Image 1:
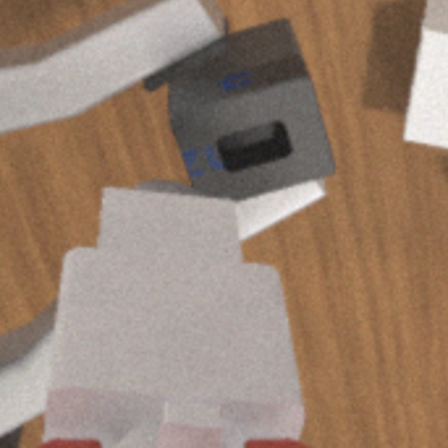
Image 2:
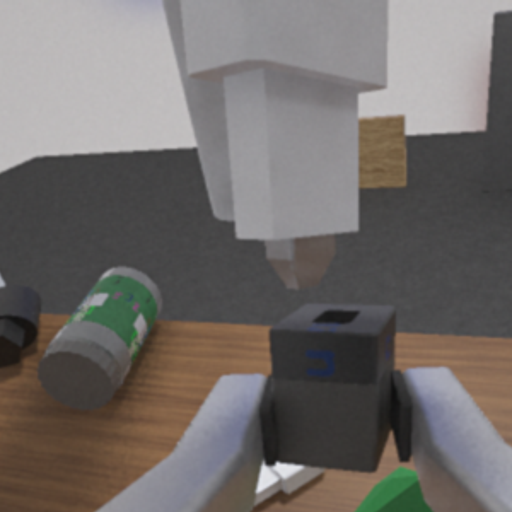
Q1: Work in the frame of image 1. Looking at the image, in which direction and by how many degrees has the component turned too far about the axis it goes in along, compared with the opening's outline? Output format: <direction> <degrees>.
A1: clockwise 25
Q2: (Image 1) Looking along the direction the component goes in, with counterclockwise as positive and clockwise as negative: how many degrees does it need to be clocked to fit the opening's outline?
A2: 25°
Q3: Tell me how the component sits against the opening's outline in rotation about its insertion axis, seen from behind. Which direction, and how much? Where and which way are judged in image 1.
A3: Clockwise, 25 degrees
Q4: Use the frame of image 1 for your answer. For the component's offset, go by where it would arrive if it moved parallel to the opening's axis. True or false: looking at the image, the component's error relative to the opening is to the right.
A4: False
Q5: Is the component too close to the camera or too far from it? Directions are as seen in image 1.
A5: Too far
